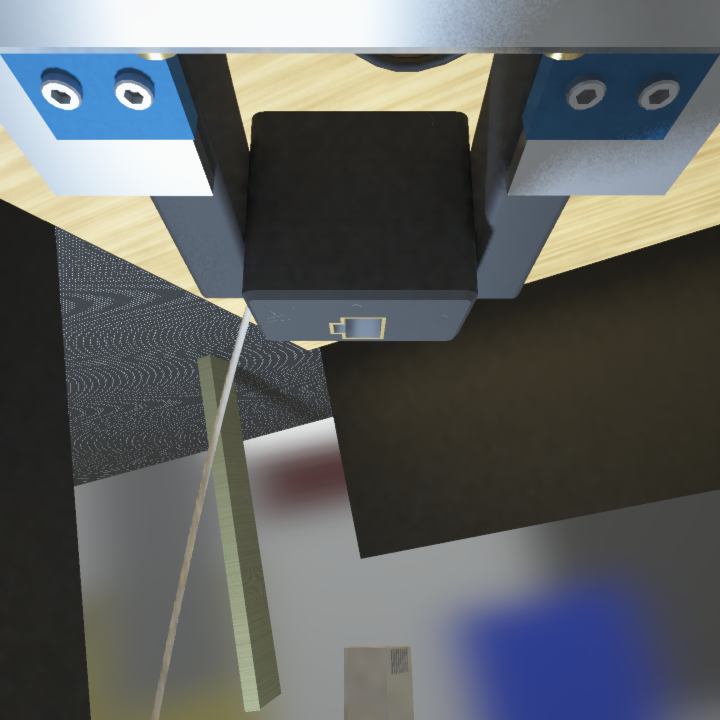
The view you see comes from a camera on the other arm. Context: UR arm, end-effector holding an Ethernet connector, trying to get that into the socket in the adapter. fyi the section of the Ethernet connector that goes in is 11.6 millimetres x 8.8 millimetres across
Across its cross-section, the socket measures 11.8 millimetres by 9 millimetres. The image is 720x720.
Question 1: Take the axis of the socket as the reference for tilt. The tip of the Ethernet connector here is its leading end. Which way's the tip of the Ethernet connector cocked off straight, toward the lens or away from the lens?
Away
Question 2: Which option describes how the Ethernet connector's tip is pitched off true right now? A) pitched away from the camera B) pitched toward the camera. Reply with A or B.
A
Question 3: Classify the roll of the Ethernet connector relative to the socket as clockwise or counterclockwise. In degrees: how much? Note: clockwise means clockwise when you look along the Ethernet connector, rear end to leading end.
counterclockwise, 24 deg
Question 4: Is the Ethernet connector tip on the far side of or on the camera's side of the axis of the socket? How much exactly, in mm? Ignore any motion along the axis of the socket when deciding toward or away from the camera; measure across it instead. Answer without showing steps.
0.0 mm
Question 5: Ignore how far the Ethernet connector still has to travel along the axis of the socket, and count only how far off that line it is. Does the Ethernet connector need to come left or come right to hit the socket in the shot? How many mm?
Left, 2.8 mm
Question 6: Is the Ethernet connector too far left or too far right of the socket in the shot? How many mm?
Right, 2.8 mm
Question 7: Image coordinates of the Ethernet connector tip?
(380, 645)
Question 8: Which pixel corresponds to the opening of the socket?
(363, 328)
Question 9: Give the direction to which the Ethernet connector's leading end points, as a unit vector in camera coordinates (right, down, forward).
[-0.01, -0.90, 0.43]
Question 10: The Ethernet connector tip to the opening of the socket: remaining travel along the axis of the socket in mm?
55.5 mm
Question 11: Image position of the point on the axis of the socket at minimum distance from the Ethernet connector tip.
(363, 645)
